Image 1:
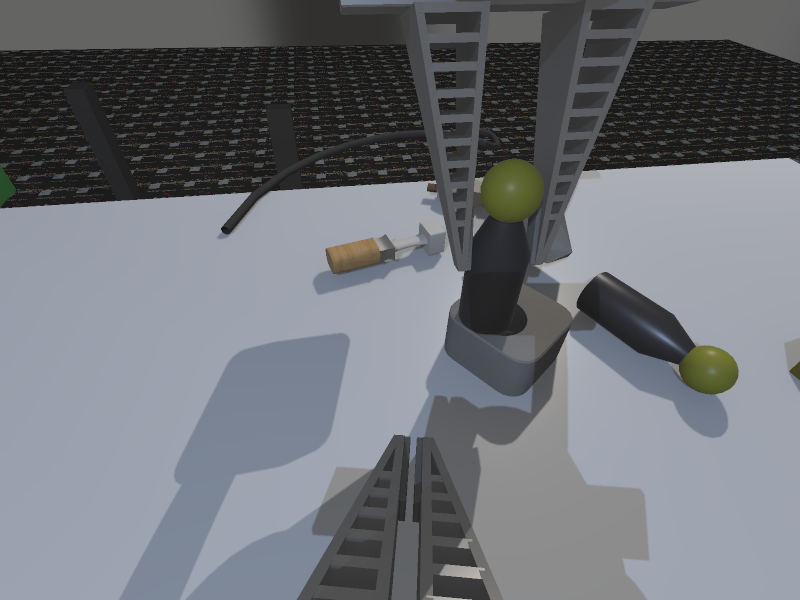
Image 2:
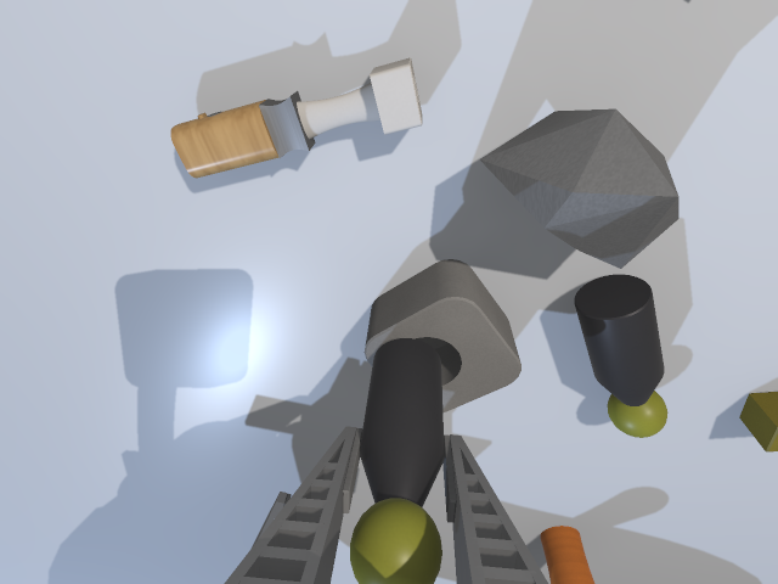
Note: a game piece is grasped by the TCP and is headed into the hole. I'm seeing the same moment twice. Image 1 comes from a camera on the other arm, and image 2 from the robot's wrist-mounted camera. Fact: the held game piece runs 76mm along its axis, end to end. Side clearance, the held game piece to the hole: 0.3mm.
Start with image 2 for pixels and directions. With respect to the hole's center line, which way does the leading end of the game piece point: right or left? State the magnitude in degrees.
Right, 1°

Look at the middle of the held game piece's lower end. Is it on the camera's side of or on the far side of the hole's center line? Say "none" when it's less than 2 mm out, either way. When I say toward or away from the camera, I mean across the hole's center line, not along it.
none

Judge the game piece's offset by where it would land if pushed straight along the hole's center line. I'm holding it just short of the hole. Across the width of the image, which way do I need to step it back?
To the right.
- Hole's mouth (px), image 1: (499, 315)
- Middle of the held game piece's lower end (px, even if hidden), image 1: (485, 315)
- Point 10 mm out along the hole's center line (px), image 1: (504, 300)
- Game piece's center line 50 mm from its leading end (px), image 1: (504, 225)
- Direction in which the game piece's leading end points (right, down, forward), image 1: [-0.01, 0.72, 0.69]
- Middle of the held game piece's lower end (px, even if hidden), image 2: (407, 363)
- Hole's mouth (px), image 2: (426, 363)
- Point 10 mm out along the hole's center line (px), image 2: (427, 383)
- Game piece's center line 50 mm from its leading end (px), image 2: (399, 492)
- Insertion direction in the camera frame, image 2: [0.06, -0.56, 0.83]
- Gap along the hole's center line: 0.7 mm
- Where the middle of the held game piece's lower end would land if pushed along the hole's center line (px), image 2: (407, 362)
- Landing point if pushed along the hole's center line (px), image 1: (484, 316)
